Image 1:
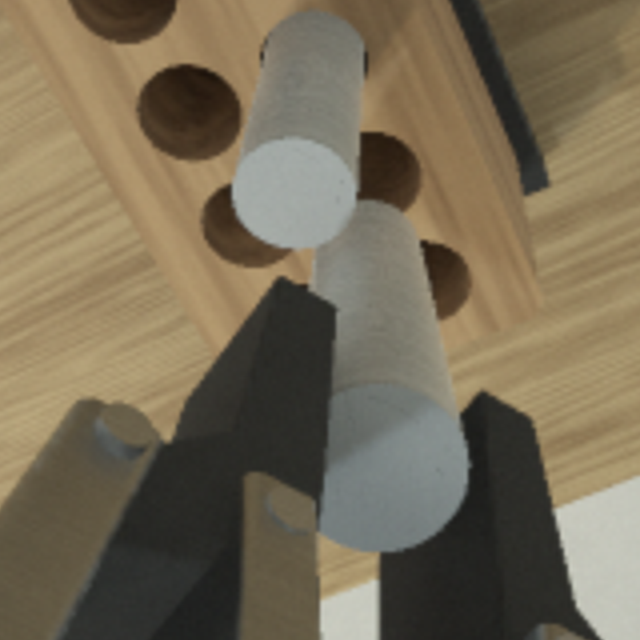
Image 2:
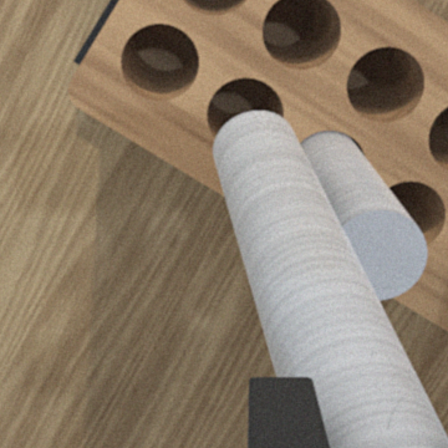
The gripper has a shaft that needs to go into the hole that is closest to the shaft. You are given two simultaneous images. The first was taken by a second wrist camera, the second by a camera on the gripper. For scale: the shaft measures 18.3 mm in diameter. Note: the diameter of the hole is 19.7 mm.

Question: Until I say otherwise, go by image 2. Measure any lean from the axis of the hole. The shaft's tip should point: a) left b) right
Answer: b

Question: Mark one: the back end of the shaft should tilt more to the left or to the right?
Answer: left

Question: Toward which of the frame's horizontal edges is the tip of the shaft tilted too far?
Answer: Toward the top edge

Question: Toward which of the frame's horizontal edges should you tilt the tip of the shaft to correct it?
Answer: Toward the bottom edge

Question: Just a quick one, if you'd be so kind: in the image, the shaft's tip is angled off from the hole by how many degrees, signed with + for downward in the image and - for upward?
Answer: -15°
